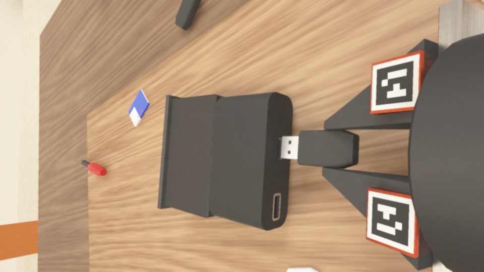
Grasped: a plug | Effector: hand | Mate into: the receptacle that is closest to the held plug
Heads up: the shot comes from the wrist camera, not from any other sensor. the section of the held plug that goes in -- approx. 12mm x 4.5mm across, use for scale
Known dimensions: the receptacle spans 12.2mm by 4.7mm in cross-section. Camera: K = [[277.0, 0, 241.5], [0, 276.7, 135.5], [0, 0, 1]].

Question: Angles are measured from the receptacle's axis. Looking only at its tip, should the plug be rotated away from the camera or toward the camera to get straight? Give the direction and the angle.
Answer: Toward the camera, 9°

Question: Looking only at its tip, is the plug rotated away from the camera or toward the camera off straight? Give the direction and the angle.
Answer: Away from the camera, 9°

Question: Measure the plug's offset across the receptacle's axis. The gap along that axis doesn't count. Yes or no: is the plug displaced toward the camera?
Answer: Yes
